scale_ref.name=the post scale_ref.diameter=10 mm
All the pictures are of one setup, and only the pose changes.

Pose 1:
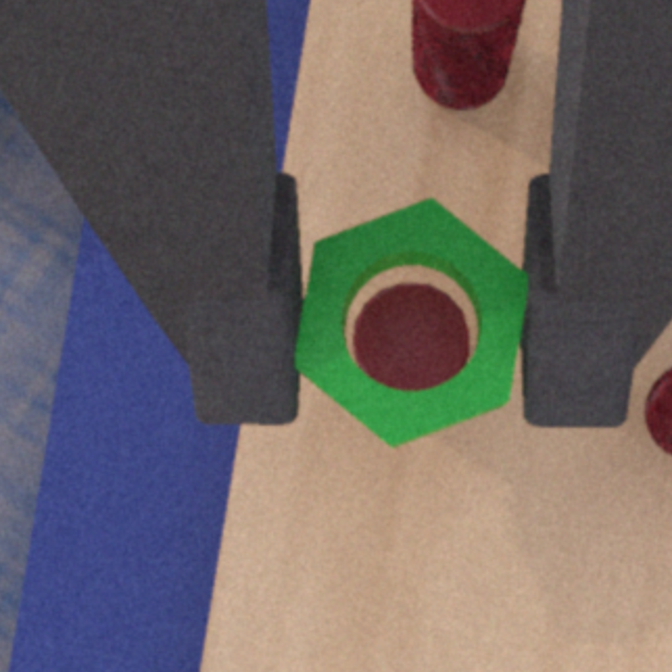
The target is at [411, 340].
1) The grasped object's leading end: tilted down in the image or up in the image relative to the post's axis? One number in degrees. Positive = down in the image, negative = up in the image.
0
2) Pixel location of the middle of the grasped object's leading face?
[411, 331]
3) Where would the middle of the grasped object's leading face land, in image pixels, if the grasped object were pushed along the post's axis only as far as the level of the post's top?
[411, 340]

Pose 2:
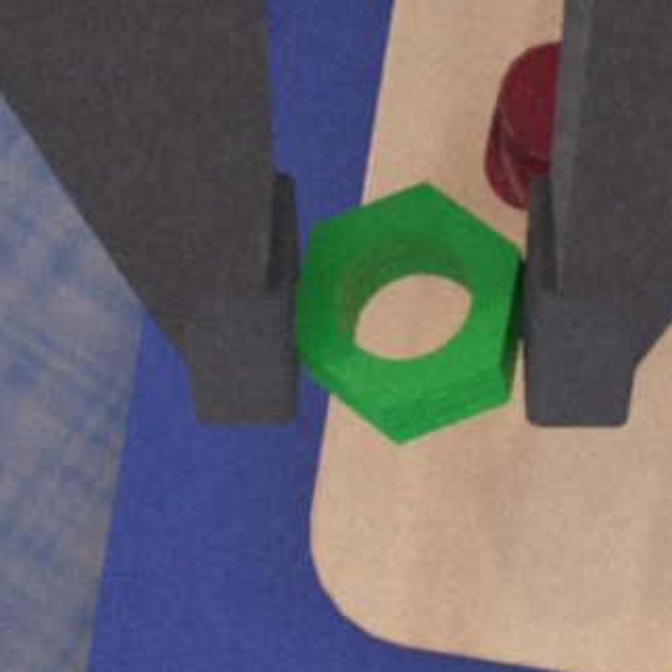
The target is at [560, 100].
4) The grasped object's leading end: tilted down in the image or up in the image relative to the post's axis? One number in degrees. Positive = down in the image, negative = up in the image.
18
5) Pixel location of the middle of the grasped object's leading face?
[419, 335]
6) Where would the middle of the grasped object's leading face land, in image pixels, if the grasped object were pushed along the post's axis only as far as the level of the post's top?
[419, 338]

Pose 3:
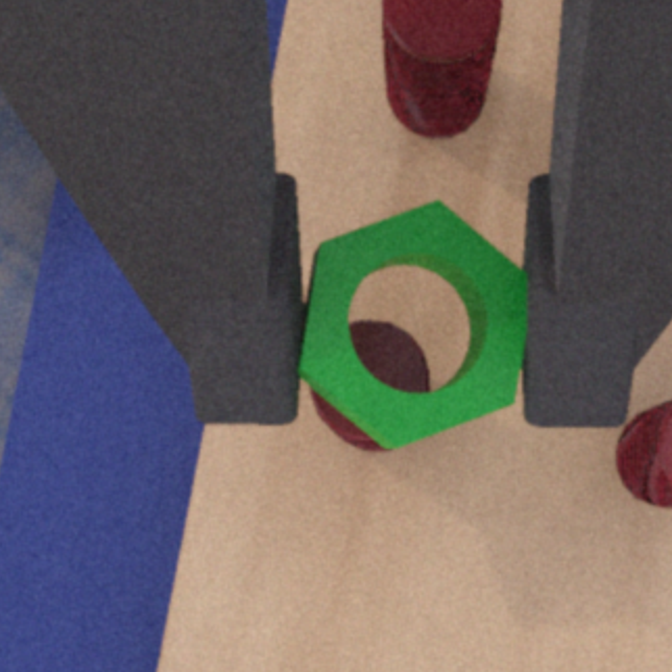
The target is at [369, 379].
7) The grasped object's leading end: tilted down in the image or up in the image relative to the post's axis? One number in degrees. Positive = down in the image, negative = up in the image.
-2
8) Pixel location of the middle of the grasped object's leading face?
[404, 331]
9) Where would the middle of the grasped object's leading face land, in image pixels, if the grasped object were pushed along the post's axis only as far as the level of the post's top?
[404, 334]

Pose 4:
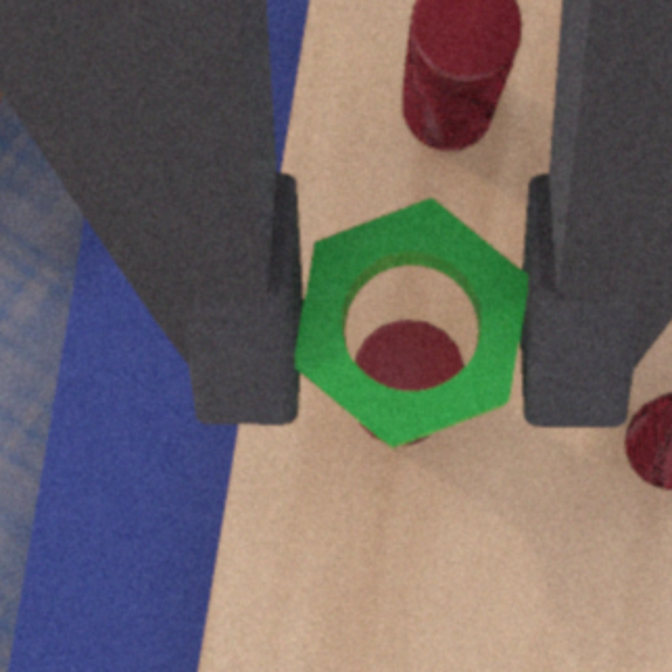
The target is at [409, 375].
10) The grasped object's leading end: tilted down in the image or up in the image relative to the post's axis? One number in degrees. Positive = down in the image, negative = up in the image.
-1
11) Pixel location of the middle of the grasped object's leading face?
[411, 331]
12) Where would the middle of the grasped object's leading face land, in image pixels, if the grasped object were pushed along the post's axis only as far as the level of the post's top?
[406, 348]

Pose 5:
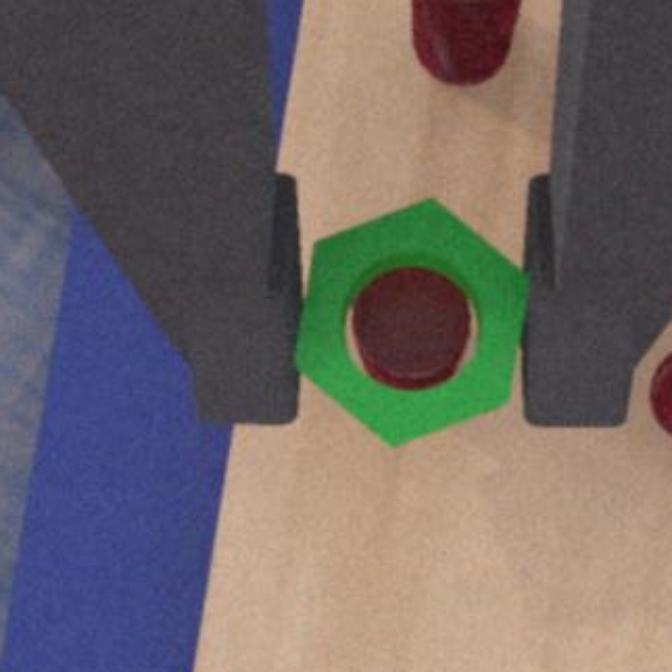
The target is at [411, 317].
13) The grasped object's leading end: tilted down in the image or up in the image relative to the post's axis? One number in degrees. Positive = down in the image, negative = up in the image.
0
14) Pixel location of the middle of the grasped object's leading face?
[411, 331]
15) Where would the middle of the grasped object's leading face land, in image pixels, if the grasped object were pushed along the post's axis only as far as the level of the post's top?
[411, 336]

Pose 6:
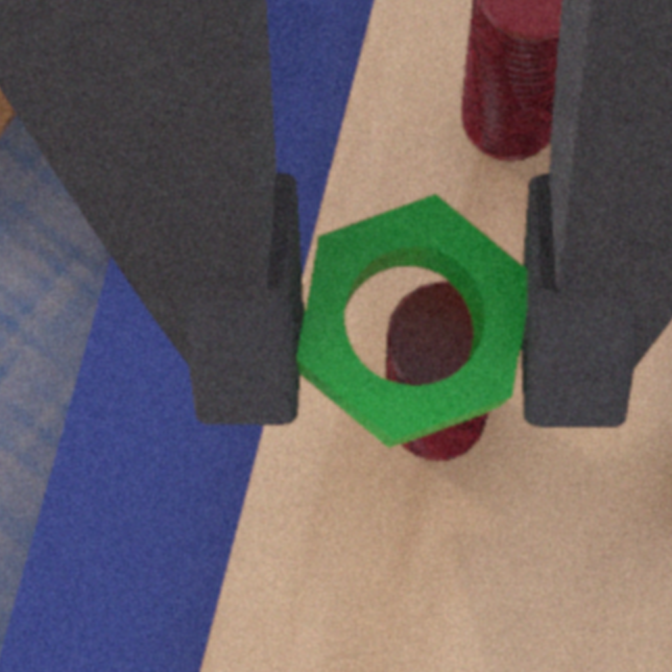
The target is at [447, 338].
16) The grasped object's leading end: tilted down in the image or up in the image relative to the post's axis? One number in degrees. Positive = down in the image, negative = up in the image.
-6
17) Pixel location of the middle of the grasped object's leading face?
[407, 332]
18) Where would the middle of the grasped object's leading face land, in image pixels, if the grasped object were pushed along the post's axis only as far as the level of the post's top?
[407, 338]

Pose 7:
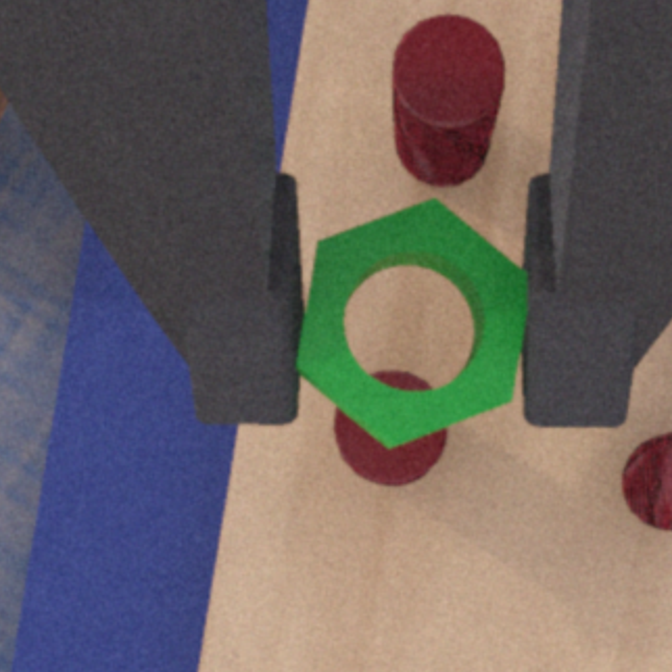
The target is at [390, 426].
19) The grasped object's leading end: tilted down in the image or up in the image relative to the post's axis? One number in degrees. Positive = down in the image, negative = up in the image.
0
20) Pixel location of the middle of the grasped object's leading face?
[407, 331]
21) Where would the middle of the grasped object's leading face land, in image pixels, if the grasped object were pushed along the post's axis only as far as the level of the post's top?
[407, 344]

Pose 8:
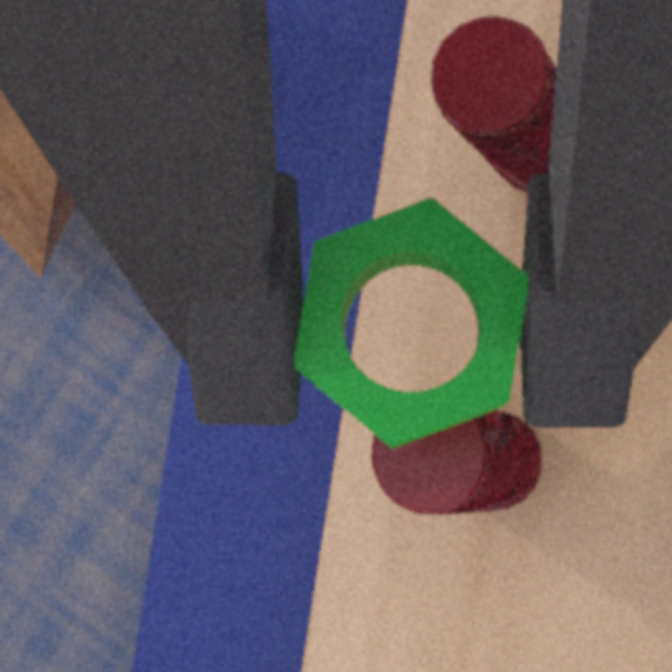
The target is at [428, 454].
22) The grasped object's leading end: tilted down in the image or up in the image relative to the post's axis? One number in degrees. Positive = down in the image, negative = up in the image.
0
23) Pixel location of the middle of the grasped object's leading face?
[411, 331]
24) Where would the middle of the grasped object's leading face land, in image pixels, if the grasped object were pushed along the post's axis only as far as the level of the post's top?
[424, 336]
